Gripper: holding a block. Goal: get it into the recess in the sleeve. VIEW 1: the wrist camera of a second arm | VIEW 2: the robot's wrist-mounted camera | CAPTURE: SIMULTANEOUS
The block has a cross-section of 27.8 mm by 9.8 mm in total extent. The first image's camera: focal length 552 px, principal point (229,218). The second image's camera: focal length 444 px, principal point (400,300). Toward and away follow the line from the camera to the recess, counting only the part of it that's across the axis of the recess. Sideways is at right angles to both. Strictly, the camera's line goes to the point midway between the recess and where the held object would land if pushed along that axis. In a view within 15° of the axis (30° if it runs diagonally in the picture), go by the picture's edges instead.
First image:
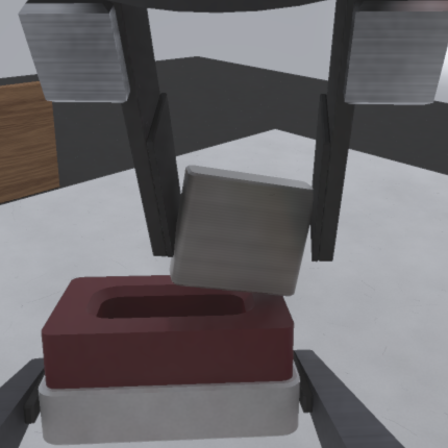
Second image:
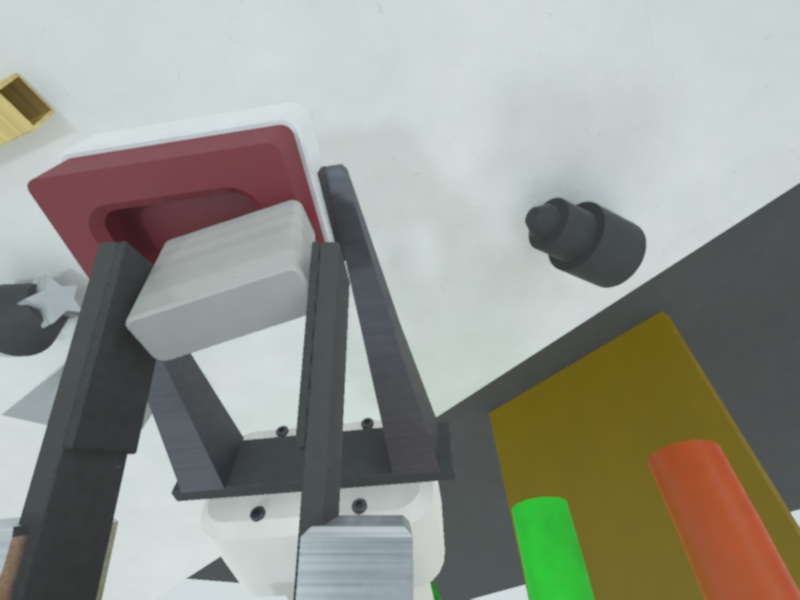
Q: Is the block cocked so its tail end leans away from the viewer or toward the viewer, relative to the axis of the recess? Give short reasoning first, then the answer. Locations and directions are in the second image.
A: Leading end at (241,240)
20 mm back along its center line: (228,300)
If it were straight, that would be at (205,301)
The difference has a component of 11.4 px toward the viewer
At about 4.73 px/mm, that's 11.4 / 4.73 = 2.4 mm
Its tail end leans asin(2.4 / 20) = 7° that way, so its leading end points away from the viewer
So: Toward
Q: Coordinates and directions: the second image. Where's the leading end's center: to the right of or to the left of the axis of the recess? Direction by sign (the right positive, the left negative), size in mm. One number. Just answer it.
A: 8.9
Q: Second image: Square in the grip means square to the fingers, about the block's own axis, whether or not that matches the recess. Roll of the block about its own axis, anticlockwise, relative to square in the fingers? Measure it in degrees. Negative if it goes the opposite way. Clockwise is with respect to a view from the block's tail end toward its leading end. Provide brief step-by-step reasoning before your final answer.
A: Across its leading end, its midline runs from (178,261) to (305,219)
Square in the fingers, that would run from (170,246) to (310,234)
So it's rolled about 15° anticlockwise
So: 15
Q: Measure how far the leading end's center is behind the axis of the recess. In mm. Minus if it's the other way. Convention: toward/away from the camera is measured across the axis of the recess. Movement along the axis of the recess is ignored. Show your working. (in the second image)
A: The second image: leading end at (241,240), recess at (184,238)
The first image: leading end at (231,283), recess at (171,299)
Let g be the gap along the axis, d the offset away from the second image's camera, and s the offset to the right in the second image
s ≈ 8.9 mm
In the second image it looks -6.0 mm out along the axis: 0.62 g + 0.78 d - 0.06 s = -6.0
In the first image it looks 3.0 mm out along the axis: 0.92 g - 0.23 d - 0.3 s = 3.0
Solving: g = 3.7 mm, d = -9.9 mm
So: -9.9
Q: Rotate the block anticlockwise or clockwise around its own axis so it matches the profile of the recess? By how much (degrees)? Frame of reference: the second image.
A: Clockwise, 6 deg
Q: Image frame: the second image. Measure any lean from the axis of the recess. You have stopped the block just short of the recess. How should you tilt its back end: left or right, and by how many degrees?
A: Left, 8°
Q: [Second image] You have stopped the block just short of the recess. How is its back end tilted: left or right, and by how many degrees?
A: Right, 8°
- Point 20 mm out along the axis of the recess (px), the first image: (169,212)
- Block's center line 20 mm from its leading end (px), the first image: (247,197)
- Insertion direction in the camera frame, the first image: [0.00, 0.97, 0.25]
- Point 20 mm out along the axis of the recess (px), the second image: (137,296)
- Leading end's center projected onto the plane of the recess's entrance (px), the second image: (247,231)
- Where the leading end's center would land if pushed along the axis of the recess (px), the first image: (231,298)
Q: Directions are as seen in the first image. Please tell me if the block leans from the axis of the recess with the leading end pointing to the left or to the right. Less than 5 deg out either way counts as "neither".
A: Left
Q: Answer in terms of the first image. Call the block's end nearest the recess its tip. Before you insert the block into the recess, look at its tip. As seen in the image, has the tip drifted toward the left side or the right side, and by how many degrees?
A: The left side, 10 degrees
